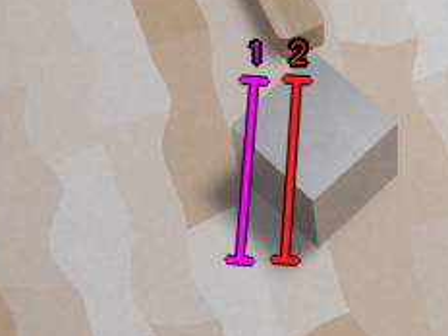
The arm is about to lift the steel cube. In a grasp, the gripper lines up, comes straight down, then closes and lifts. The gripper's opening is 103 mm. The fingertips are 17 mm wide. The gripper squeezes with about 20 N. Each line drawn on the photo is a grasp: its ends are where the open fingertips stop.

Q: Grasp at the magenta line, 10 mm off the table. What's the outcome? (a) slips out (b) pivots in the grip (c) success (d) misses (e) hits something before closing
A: a
